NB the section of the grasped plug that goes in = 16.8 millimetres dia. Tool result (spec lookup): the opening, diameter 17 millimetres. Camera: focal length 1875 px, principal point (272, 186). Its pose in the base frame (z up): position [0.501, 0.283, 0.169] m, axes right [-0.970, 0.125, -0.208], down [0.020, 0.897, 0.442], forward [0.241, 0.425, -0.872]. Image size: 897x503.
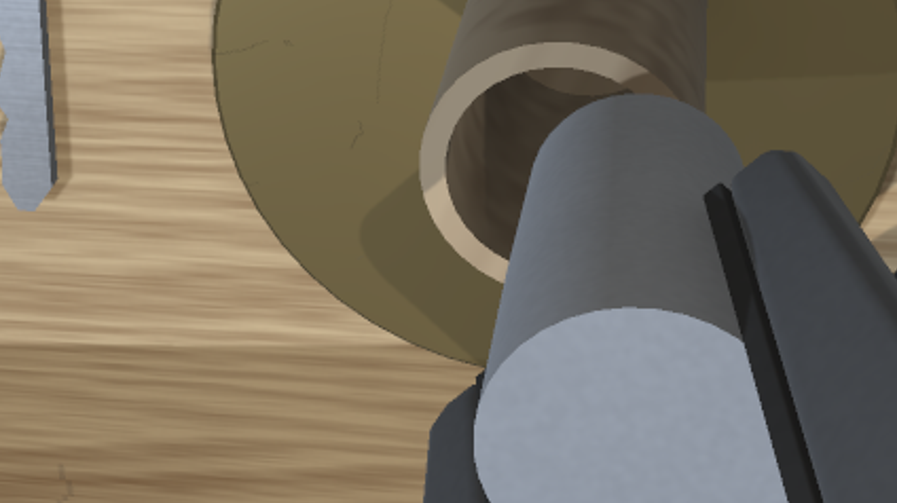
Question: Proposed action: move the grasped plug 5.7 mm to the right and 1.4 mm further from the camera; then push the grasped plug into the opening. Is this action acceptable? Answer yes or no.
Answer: No. That move goes the wrong way. Shift the grasped plug 5.7 mm to the left and 1.4 mm further from the camera. Then slide it straight in.

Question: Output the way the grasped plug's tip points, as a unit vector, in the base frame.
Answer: [0.03, 0.03, -1.00]

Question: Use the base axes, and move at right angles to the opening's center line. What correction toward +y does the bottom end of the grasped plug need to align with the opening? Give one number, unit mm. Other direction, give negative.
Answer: +0.4

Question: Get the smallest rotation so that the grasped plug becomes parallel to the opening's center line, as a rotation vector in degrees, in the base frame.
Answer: [-2, 2, 0]

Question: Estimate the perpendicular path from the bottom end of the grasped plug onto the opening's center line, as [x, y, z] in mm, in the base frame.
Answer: [5.8, 0.4, 0.0]

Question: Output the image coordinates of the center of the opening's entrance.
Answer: (559, 173)

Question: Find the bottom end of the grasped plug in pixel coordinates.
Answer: (637, 192)

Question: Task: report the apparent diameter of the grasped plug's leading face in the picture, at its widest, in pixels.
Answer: 217 px

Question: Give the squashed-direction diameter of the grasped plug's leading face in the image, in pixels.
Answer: 192 px

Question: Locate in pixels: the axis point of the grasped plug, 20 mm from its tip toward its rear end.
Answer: (636, 328)

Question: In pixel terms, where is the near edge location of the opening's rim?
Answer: (571, 68)

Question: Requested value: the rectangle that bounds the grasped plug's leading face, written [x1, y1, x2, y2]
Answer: [530, 93, 746, 286]

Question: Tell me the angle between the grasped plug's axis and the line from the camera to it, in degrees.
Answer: 25°

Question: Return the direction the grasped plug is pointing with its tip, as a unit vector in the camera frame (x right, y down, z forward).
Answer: [0.18, -0.42, 0.89]

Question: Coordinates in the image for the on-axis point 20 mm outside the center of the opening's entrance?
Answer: (536, 307)

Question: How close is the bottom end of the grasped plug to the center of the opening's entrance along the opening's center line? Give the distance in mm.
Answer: 4.3 mm

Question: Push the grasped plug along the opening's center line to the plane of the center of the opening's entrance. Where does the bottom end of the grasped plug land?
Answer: (639, 166)
